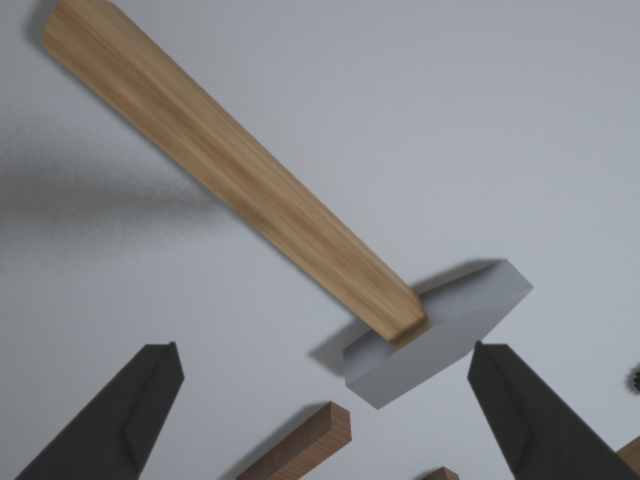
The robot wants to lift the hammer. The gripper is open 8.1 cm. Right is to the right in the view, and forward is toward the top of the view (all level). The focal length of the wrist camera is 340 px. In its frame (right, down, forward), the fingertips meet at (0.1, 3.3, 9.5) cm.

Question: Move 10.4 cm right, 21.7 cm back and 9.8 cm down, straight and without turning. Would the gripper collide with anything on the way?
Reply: No

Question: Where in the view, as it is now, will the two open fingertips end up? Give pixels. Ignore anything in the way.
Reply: (400, 466) and (500, 466)

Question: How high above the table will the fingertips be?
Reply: 1.1 cm

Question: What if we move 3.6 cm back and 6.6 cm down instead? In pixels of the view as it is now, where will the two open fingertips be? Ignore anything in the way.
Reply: (243, 314) and (405, 313)

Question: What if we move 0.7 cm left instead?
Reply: (155, 359) and (444, 359)

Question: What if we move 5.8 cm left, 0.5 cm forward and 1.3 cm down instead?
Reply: (5, 316) and (266, 315)

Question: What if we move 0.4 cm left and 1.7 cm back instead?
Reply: (176, 401) and (444, 401)
